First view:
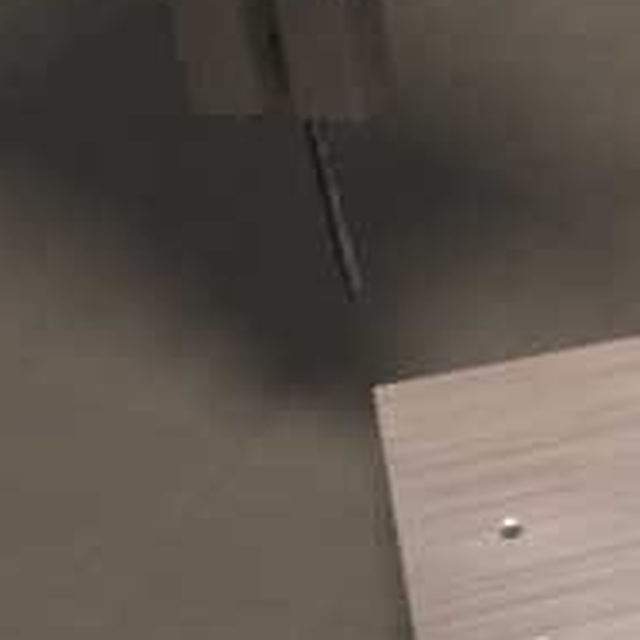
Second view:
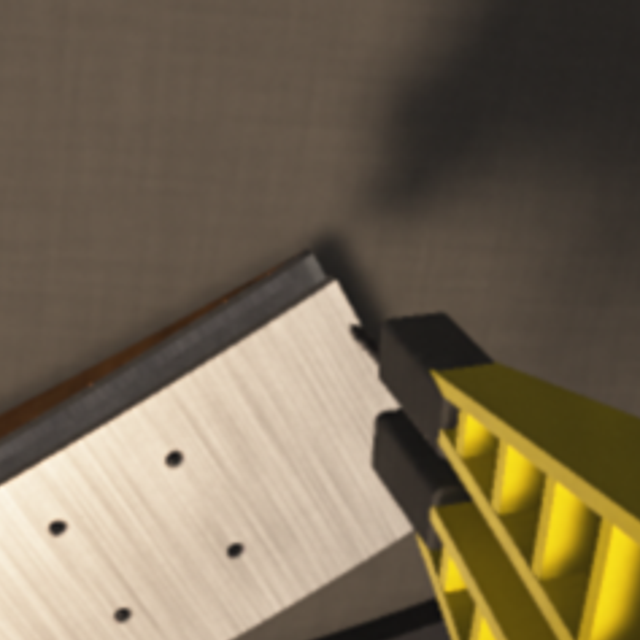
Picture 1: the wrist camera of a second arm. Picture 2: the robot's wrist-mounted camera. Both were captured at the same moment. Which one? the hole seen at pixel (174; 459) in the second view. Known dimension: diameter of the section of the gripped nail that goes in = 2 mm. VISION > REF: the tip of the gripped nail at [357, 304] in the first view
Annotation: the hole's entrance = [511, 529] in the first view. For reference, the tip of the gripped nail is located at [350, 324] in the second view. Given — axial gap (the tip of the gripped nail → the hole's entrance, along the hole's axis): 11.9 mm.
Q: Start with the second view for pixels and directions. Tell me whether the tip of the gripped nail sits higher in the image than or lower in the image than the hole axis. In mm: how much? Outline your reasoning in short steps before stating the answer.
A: Tip at [350, 324], hole at [174, 459]
Gap along the axis ≈ 11.9 mm
Pushed straight in, it lands at [321, 290]
Its miss has a component of 164.7 px toward the top of the picture
Scale that way ≈ 6.62 px/mm
Offset = 164.7 / 6.62 = 24.9 mm
Answer: Higher, 24.9 mm

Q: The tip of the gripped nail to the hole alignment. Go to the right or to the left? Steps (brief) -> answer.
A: Tip at [350, 324], hole at [174, 459]
Gap along the axis ≈ 11.9 mm
Pushed straight in, it lands at [321, 290]
Its miss has a component of 130.4 px to the right
Scale that way ≈ 6.98 px/mm
Offset = 130.4 / 6.98 = 18.7 mm
Answer: Left
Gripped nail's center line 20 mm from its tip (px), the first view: [315, 132]
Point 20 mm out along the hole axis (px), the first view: [483, 355]
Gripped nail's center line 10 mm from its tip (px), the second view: [376, 352]
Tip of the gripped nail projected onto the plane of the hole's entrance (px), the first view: [376, 397]
